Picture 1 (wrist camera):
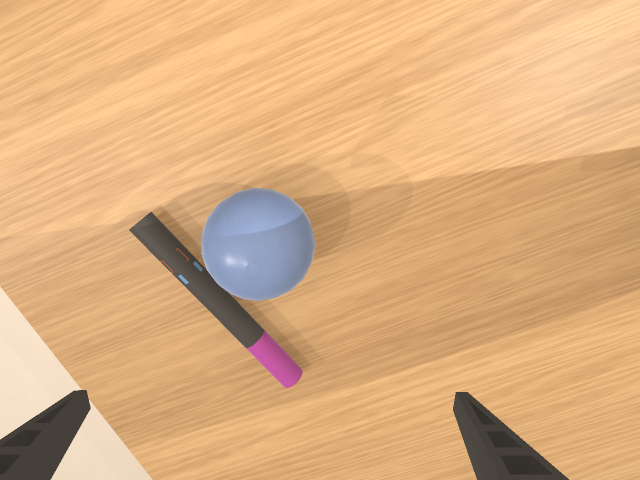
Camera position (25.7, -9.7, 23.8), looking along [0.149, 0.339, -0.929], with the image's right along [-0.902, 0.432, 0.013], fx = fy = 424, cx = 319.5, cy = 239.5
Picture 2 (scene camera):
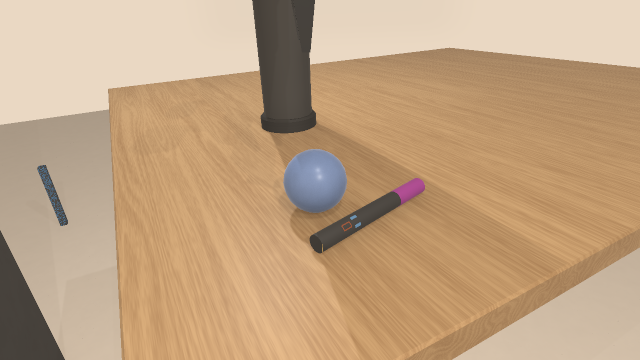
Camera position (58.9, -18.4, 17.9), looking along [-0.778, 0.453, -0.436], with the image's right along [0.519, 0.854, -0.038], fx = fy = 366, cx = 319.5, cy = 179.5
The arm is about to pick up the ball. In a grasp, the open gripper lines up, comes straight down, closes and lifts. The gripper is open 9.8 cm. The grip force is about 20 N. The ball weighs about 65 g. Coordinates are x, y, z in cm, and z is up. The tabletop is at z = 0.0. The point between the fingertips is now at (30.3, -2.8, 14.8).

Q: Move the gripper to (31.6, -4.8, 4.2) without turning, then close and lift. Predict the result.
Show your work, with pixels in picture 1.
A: Open fingertips: (149, 223) and (350, 225)
Their height above the table: 4.2 cm
Way in: clear.
The fingers overlap it by 1.4 cm from their tips.
They meet a corner or a slope.
That's too steep for friction to hold.
Answer: It slips out of the fingers as they lift.

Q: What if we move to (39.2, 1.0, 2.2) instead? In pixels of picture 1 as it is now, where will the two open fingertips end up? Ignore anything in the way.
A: (110, 346) and (272, 347)

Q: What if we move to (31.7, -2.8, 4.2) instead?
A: (169, 258) and (364, 260)

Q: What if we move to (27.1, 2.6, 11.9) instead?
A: (294, 418) and (562, 418)

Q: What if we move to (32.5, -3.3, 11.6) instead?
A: (75, 345) and (363, 346)
